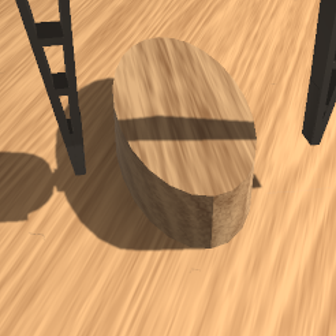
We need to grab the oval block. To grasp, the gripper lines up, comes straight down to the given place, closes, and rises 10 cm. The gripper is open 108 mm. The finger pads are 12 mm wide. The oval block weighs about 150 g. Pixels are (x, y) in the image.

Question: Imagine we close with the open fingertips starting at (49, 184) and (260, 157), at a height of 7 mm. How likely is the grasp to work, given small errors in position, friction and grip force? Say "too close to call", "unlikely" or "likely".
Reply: likely
